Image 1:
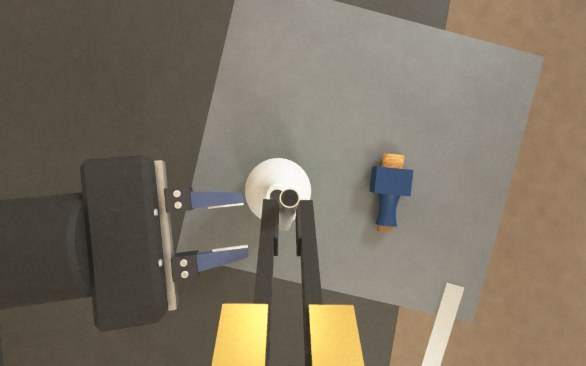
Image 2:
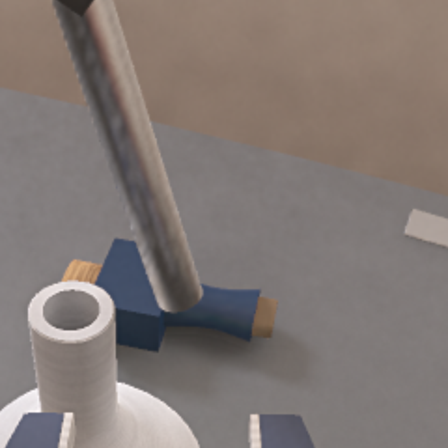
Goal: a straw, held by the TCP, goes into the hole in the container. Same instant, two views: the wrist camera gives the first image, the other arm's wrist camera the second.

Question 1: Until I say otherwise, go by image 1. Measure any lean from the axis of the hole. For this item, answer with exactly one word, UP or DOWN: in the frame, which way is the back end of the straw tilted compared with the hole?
UP

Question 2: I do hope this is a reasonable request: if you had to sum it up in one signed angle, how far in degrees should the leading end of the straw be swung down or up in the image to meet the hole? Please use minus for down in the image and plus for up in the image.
+17°

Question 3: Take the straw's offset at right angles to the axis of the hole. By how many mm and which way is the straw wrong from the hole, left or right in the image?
5.4 mm right

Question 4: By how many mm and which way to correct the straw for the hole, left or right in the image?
5.4 mm left

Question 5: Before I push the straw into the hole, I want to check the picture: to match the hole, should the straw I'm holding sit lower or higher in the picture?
higher
